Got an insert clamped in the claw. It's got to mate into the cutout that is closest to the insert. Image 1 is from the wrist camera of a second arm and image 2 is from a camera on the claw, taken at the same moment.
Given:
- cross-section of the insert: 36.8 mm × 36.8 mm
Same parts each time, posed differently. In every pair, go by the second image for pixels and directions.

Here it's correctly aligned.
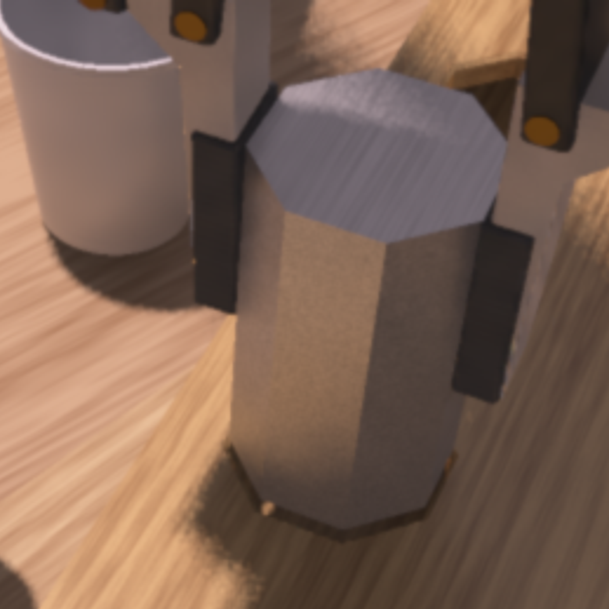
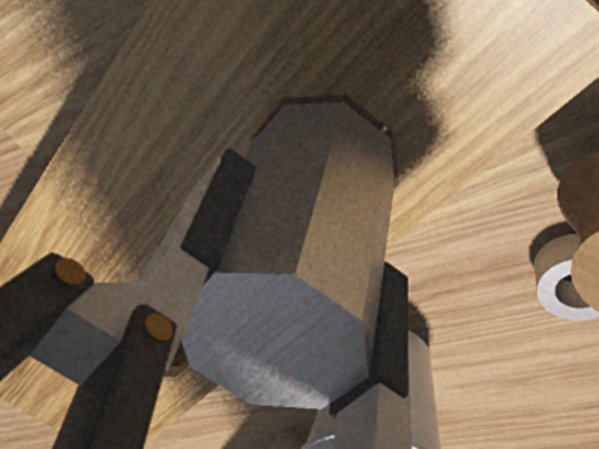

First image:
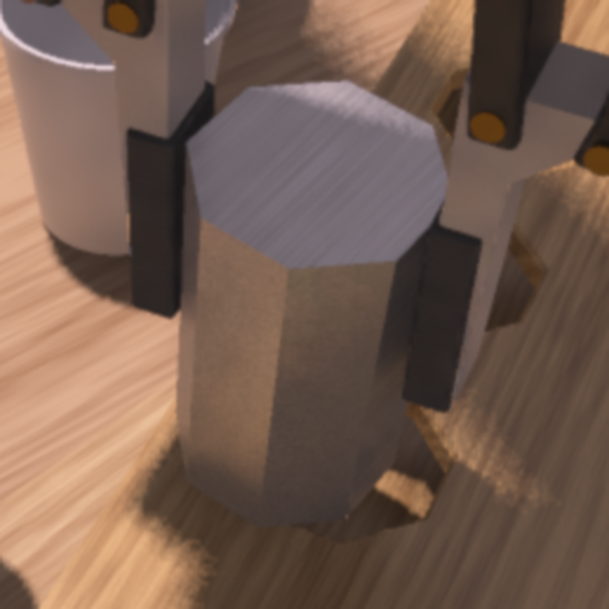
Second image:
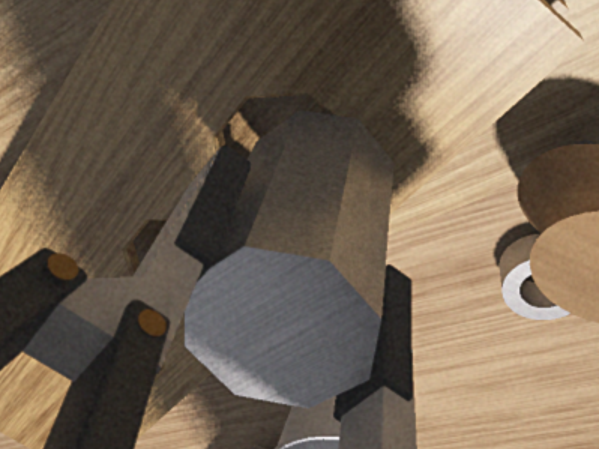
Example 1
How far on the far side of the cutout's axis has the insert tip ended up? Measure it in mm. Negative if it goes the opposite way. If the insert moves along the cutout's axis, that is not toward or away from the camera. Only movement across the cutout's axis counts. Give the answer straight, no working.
0.8

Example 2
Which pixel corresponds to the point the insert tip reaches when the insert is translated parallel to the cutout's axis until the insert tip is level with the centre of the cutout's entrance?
[322, 173]

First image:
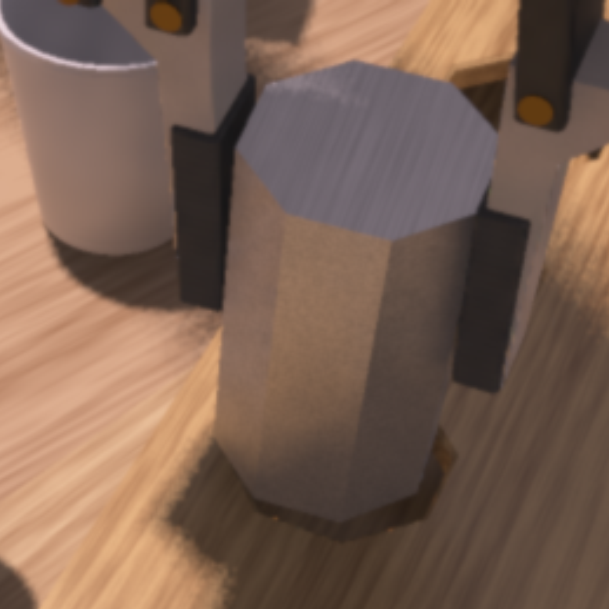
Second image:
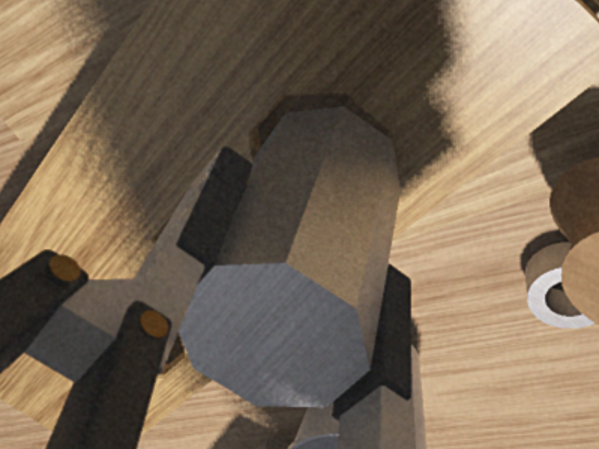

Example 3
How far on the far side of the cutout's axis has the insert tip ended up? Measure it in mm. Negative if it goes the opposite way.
0.7

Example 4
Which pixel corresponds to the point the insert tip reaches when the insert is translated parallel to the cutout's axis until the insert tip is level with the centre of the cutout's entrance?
[330, 164]

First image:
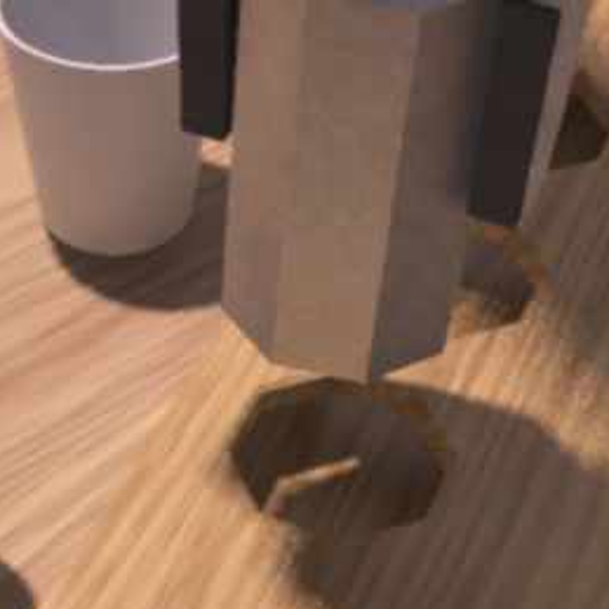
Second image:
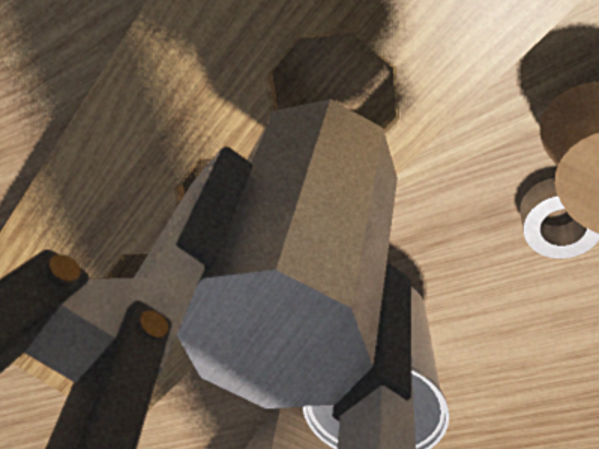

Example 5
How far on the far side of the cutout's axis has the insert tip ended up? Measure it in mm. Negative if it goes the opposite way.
5.5

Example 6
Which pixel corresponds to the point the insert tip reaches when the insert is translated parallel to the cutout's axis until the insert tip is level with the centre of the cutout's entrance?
[335, 116]
